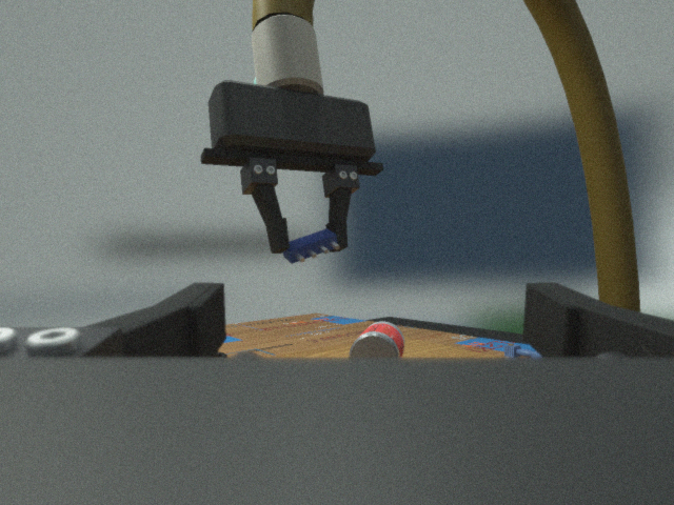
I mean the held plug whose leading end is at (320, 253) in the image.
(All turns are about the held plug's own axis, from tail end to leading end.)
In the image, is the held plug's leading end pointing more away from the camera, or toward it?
toward
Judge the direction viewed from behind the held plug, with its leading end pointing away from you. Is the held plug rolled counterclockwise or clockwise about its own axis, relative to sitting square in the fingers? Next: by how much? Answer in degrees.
clockwise, 19°
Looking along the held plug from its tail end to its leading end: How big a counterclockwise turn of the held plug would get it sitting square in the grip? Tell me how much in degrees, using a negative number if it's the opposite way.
+19
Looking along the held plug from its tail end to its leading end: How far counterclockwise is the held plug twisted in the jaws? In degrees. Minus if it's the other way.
-19
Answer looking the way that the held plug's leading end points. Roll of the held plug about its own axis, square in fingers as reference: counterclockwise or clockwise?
clockwise
